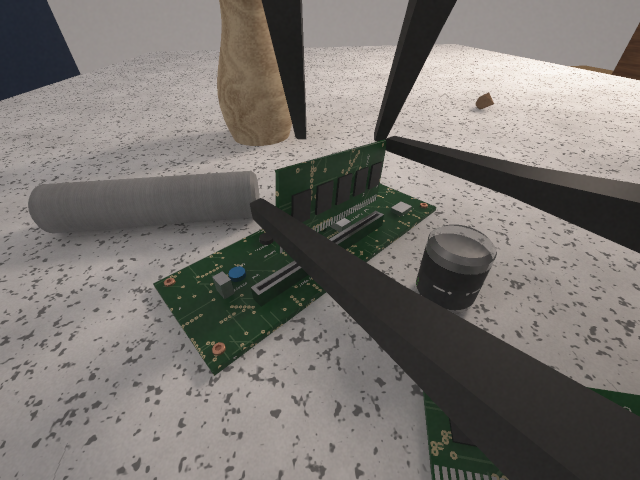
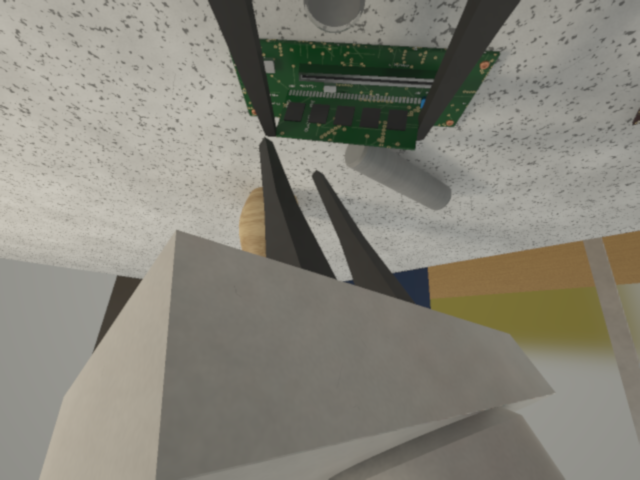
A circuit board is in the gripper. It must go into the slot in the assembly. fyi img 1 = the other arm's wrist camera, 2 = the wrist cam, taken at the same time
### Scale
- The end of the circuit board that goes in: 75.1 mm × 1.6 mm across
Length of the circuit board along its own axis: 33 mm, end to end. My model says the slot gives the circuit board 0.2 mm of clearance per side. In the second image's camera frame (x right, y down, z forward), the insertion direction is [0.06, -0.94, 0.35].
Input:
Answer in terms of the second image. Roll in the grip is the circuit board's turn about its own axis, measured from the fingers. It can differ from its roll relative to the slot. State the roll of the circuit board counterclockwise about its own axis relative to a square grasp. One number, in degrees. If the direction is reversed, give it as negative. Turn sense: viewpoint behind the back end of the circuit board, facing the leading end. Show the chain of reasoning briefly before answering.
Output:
Across its leading end, its midline runs from (291, 90) to (418, 98)
Square in the fingers, that would run from (289, 83) to (416, 105)
So it's rolled about 8° counterclockwise
=> +8
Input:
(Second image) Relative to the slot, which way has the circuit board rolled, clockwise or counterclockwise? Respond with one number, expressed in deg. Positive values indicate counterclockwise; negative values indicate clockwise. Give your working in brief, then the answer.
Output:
Across its leading end, its midline runs from (291, 90) to (418, 98)
Matched to the slot, that would run from (289, 84) to (416, 105)
So it's rolled about 7° counterclockwise
=> +7
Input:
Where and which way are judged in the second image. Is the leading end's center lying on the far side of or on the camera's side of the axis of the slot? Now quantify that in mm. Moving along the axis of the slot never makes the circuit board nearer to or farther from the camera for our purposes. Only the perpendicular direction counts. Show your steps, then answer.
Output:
The second image: leading end at (352, 94), slot at (369, 80)
The first image: leading end at (335, 221), slot at (327, 245)
Let g be the gap along the axis, d the offset away from the second image's camera, and s the offset to the right in the second image
s ≈ -9.4 mm
In the second image it looks 6.2 mm out along the axis: 0.66 g + 0.75 d + 0.03 s = 6.2
In the first image it looks 4.0 mm across the axis (right is positive): -0.79 d - 0.62 s = 4.0
Solving: g = 7.2 mm, d = 2.3 mm
=> Far side, 2.3 mm
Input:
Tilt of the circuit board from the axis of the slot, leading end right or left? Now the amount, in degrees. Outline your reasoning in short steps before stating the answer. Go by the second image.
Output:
Leading end at (352, 94)
30 mm back along its center line: (342, 138)
If it were straight, that would be at (351, 138)
The difference has a component of 8.5 px left
At about 1.91 px/mm, that's 8.5 / 1.91 = 4.5 mm
Its back end leans asin(4.5 / 30) = 9° that way, so its leading end points right
=> Right, 9°
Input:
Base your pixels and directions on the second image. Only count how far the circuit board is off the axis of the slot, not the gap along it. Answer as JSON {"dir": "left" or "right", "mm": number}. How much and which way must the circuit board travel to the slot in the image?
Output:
{"dir": "right", "mm": 9.4}
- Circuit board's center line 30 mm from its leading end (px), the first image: (342, 157)
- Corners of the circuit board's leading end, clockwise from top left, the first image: (279, 251), (372, 200), (375, 200), (282, 253)
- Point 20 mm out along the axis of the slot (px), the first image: (327, 208)
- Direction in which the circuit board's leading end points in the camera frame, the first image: [-0.07, 0.86, 0.51]
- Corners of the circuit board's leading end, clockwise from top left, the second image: (290, 89), (418, 97), (418, 100), (291, 91)
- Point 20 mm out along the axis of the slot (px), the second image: (369, 108)
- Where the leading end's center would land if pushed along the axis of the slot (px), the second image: (352, 84)
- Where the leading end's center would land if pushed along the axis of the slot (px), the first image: (335, 234)
